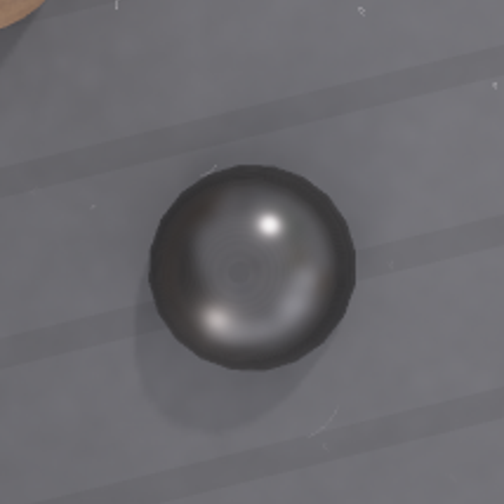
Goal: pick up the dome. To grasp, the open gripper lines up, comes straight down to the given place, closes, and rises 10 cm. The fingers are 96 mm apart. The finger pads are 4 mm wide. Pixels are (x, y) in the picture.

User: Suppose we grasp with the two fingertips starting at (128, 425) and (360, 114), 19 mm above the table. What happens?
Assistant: It slips out of the fingers as they lift.
